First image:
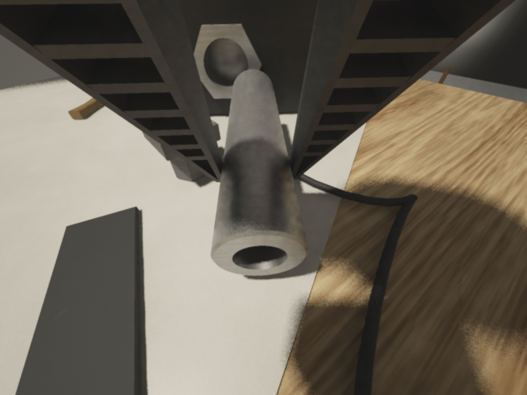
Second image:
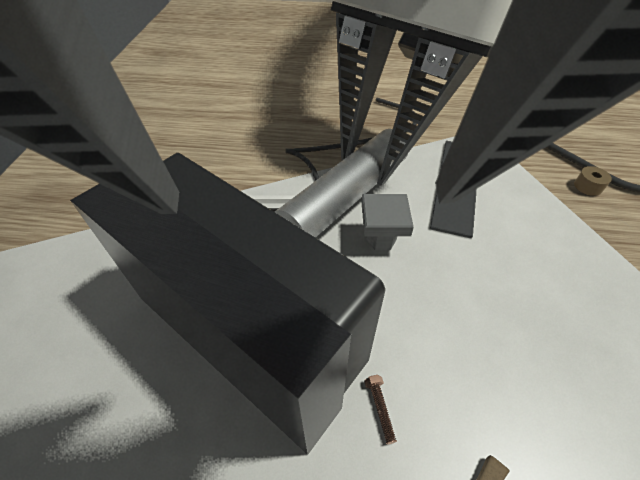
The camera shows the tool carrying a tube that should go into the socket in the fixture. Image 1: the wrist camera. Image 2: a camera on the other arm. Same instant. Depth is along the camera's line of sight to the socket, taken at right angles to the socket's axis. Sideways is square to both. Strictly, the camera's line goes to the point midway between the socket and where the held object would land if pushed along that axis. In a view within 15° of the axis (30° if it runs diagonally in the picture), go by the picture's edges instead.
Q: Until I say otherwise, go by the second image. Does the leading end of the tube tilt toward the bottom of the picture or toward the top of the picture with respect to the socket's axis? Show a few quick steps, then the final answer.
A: Leading end at (288, 230)
50 mm back along its center line: (334, 193)
If it were straight, that would be at (334, 190)
The difference has a component of 2.0 px toward the bottom of the picture
At about 1.34 px/mm, that's 2.0 / 1.34 = 1.5 mm
Its rear end leans asin(1.5 / 50) = 2° that way, so its leading end points toward the top of the picture
So: up
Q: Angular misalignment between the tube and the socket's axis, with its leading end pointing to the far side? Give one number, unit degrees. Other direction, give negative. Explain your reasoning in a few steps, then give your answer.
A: Leading end at (288, 230)
50 mm back along its center line: (334, 193)
If it were straight, that would be at (334, 190)
The difference has a component of 1.9 px to the far side
At about 0.79 px/mm, that's 1.9 / 0.79 = 2.4 mm
Its rear end leans asin(2.4 / 50) = 3° that way, so its leading end points to the near side
So: -3
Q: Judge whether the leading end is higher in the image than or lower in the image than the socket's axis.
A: higher
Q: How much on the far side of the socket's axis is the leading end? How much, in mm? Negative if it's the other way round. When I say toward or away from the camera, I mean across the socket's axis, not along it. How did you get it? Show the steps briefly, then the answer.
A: The second image: leading end at (288, 230), socket at (285, 257)
The first image: leading end at (253, 92), socket at (226, 65)
Let g be the gap along the axis, d the offset away from the second image's camera, and s the offset downward in the second image
s ≈ -11.2 mm
In the second image it looks 14.2 mm out along the axis: 0.92 g - 0.4 d - 0.01 s = 14.2
In the first image it looks 24.4 mm across the axis (right is positive): 0.86 d - 0.51 s = 24.4
Solving: g = 24.8 mm, d = 21.7 mm
So: 21.7
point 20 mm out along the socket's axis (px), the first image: (224, 72)
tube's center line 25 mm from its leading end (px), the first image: (253, 107)
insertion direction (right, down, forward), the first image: [-0.05, -0.71, 0.70]
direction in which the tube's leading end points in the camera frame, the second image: [-0.63, 0.56, -0.54]
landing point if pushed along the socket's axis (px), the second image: (262, 252)
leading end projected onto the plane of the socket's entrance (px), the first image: (252, 82)
